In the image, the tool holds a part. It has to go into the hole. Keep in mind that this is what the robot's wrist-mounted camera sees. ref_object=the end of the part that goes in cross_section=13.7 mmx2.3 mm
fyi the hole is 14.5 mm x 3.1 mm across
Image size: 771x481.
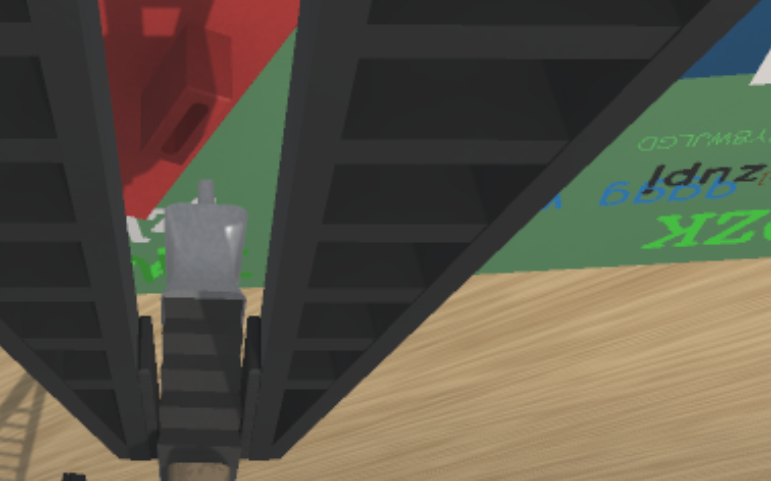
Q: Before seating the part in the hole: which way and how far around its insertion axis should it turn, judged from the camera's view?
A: clockwise 23.9°

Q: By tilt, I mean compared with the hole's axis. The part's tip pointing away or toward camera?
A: toward

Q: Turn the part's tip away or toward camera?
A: away

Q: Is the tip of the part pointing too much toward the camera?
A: Yes

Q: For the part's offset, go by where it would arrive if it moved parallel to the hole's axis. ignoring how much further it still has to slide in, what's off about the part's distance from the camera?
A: it's too close

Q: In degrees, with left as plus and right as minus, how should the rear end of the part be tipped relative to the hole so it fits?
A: -1.6°

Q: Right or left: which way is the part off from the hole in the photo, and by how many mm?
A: Right, 3 mm
